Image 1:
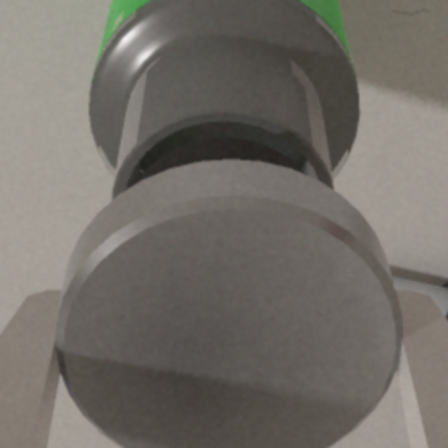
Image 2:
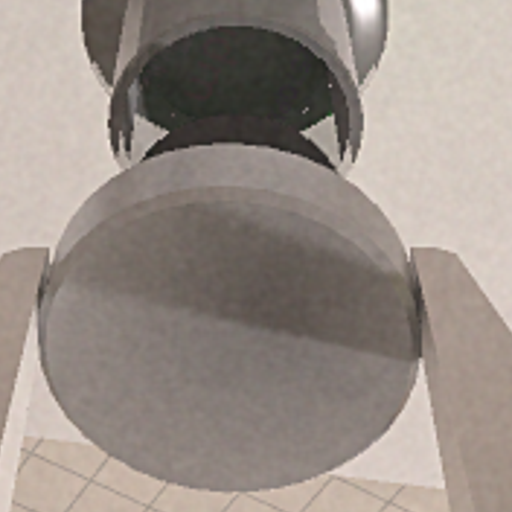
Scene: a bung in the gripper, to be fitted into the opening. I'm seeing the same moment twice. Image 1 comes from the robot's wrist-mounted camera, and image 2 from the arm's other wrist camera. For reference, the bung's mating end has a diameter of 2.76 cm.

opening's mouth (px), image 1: [223, 210]
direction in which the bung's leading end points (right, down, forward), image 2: [0.04, -0.44, 0.90]
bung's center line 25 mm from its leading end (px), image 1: [230, 345]
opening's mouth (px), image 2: [235, 128]
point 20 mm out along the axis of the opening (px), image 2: [236, 220]
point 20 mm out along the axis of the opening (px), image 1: [222, 293]
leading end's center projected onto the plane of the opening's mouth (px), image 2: [235, 160]
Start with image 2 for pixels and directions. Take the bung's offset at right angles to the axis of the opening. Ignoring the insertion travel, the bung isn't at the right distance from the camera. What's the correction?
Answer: Bring it closer to the camera.
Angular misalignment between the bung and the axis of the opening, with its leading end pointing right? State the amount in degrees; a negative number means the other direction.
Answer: 2.1
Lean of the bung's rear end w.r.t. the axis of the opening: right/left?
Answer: left
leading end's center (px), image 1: [222, 225]
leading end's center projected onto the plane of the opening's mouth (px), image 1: [223, 182]
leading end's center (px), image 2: [236, 210]
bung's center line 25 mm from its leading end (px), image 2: [228, 349]
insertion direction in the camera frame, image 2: [0.00, -0.44, 0.90]
